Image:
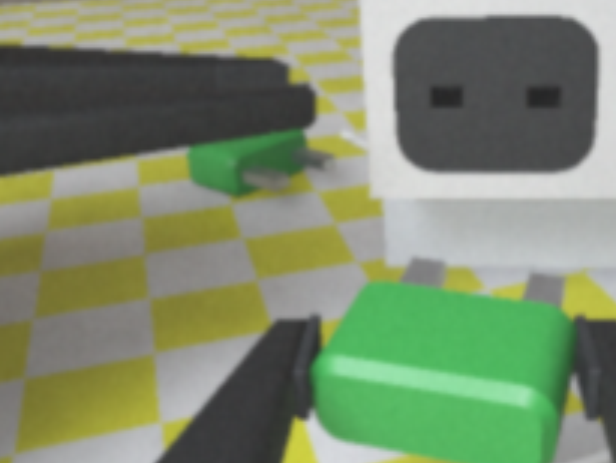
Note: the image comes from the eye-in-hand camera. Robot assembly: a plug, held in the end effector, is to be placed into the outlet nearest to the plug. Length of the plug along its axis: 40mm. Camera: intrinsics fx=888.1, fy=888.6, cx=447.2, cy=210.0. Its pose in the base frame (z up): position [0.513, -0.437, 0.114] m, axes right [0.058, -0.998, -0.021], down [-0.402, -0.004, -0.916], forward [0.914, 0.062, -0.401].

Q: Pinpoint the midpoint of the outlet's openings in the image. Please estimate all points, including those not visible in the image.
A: [495, 97]
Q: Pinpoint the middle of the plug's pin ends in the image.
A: [488, 274]
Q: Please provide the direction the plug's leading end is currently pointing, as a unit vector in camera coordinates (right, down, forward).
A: [0.26, -0.48, 0.84]
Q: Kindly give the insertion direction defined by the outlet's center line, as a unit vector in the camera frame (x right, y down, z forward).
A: [0.06, -0.40, 0.91]
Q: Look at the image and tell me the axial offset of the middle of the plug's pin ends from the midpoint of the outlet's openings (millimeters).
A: 52 mm
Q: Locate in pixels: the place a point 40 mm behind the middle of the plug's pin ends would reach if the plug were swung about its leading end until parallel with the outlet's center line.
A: [483, 407]
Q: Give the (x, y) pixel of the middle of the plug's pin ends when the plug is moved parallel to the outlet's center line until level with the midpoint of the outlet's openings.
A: [491, 171]
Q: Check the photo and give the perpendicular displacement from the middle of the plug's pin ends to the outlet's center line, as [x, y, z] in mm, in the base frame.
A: [0.0, -0.8, 17.8]
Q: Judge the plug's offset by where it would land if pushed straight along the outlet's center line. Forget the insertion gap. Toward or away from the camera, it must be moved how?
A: Toward the camera
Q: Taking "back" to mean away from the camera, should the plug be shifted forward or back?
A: forward
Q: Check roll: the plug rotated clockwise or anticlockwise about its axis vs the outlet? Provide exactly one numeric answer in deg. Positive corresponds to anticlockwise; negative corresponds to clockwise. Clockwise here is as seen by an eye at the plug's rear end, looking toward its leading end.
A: -1.2
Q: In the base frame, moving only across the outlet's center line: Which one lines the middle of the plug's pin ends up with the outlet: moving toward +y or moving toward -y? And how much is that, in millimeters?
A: -y, 1 mm
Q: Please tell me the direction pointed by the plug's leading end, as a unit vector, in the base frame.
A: [0.97, -0.21, 0.09]
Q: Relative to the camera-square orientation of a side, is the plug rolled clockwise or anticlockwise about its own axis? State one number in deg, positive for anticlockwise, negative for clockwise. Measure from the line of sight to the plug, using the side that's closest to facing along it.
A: 18.3
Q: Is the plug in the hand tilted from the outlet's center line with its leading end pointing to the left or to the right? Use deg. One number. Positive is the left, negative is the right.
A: -11.7
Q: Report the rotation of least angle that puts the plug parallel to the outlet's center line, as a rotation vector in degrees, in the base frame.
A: [0, 5, 12]
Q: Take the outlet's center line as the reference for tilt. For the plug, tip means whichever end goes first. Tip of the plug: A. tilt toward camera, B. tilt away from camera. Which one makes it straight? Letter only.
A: B
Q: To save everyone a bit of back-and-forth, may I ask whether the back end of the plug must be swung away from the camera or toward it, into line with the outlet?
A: Toward
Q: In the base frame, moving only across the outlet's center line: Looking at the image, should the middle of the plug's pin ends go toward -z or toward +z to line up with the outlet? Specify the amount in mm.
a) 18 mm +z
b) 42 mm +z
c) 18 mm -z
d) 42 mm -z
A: a
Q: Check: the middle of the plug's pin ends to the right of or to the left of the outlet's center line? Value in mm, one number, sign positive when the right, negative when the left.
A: 0
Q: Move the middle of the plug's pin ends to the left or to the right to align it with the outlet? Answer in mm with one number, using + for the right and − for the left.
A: 0
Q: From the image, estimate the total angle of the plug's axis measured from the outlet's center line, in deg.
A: 13.1°
